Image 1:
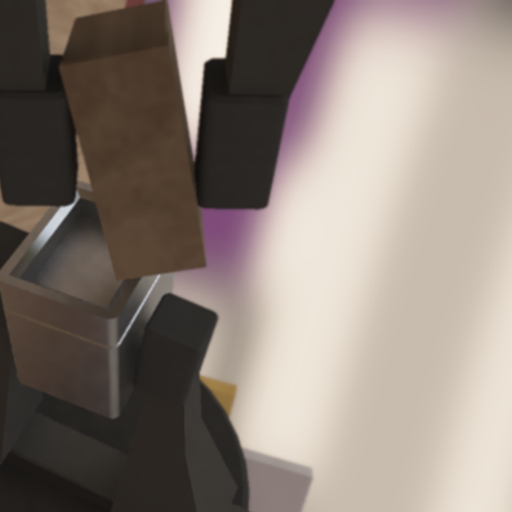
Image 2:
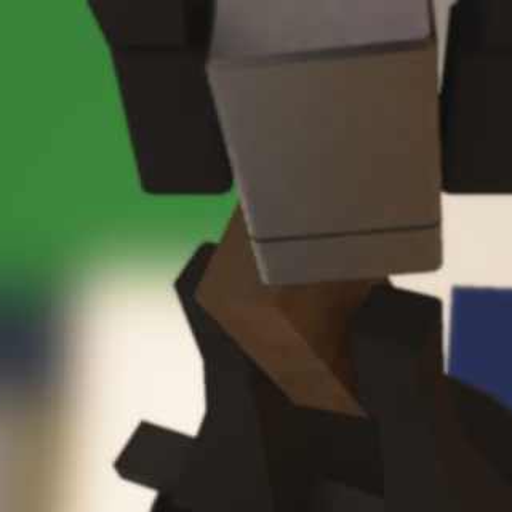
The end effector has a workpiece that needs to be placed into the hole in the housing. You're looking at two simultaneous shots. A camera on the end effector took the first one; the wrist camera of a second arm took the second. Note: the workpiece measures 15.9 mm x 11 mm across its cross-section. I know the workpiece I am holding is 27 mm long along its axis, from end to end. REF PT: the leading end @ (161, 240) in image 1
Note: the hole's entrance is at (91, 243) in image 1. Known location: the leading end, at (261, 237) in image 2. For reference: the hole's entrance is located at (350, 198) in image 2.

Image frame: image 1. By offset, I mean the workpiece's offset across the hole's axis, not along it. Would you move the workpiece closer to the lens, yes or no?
No

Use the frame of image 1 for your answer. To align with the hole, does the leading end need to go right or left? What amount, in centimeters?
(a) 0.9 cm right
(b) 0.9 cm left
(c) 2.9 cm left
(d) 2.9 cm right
b

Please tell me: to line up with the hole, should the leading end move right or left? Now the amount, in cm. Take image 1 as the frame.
left, 0.9 cm

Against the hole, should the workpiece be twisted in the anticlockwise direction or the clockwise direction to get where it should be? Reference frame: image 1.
clockwise

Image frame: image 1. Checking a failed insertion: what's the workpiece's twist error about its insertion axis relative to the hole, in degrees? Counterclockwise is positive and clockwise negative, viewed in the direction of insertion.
24°

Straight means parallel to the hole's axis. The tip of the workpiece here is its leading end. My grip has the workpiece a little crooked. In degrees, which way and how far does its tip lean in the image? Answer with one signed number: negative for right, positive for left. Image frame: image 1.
-12°

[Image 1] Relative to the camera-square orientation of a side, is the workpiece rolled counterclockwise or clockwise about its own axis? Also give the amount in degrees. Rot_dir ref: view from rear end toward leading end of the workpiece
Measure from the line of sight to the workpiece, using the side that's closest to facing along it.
clockwise, 6°

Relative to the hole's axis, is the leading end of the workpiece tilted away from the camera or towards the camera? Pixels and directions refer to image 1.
towards

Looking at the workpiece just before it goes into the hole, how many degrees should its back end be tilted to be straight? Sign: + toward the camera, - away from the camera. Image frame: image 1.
+13°

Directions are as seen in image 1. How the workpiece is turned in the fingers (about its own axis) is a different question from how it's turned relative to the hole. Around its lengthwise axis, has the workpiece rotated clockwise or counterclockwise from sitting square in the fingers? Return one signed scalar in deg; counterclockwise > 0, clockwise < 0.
-1
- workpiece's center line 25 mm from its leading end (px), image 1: (120, 45)
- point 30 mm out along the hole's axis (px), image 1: (81, 38)
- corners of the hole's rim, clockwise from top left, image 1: (79, 192), (159, 217), (105, 302), (18, 272)
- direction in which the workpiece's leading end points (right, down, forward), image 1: [0.19, 0.78, 0.60]
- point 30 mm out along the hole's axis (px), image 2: (373, 374)
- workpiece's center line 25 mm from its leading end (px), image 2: (347, 351)
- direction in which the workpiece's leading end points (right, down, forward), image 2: [-0.38, -0.45, -0.81]
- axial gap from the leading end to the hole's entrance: 0.5 cm
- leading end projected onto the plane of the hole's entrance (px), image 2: (252, 205)
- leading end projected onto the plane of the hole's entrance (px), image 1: (160, 265)
